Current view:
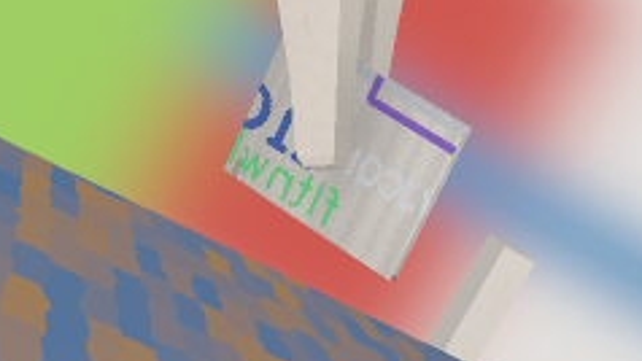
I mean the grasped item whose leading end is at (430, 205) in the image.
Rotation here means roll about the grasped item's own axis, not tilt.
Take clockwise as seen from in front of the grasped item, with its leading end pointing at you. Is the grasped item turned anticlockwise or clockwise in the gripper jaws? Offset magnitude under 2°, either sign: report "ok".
anticlockwise
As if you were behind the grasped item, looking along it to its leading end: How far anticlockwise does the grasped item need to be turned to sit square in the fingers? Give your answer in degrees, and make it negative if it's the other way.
+9.4
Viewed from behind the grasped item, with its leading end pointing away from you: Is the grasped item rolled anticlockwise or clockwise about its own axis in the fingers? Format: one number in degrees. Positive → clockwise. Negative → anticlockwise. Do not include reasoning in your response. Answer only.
+9.4
